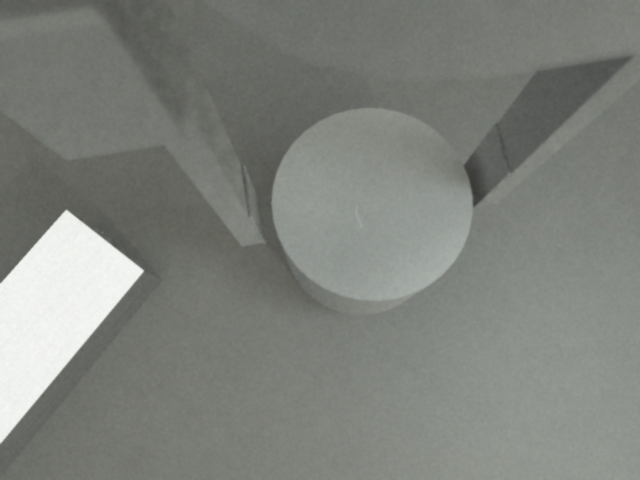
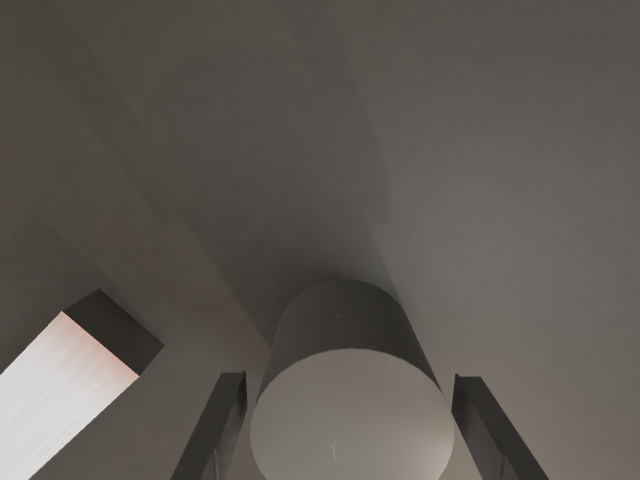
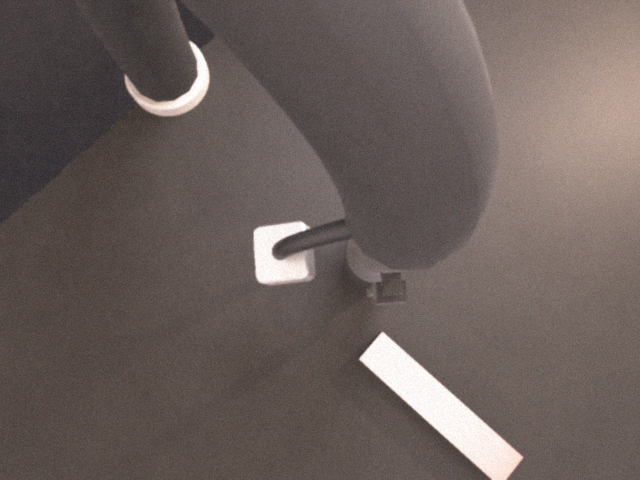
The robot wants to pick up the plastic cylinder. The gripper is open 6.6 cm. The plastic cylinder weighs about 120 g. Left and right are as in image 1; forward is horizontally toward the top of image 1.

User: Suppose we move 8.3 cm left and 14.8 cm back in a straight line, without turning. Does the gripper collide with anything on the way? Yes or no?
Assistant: Yes
